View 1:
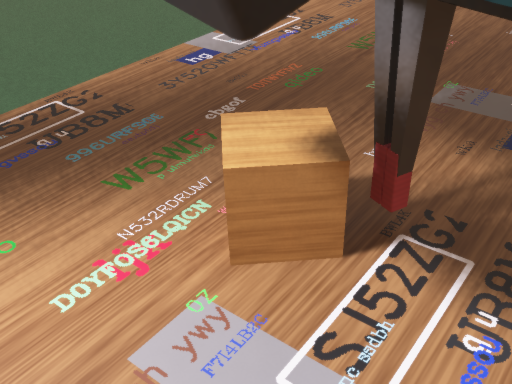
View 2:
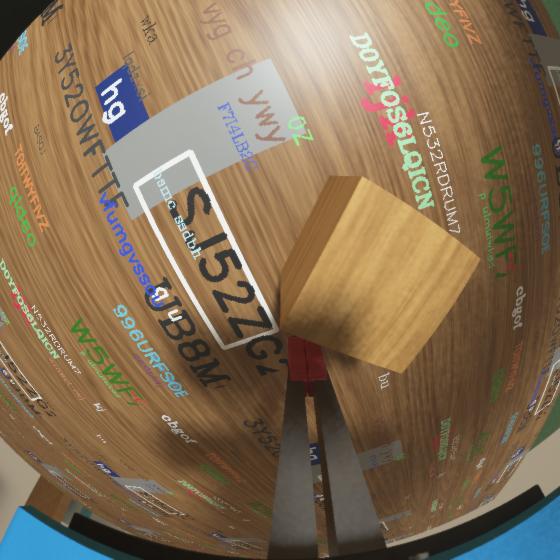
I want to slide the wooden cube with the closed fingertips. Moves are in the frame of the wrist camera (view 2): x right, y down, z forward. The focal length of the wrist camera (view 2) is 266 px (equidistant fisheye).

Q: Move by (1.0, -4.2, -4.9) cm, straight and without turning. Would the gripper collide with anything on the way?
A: Yes

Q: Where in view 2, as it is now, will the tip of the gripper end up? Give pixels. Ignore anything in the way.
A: (351, 246)

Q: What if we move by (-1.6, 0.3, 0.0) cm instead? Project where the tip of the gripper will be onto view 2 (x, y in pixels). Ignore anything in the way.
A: (270, 351)

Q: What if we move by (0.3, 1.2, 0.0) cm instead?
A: (310, 368)
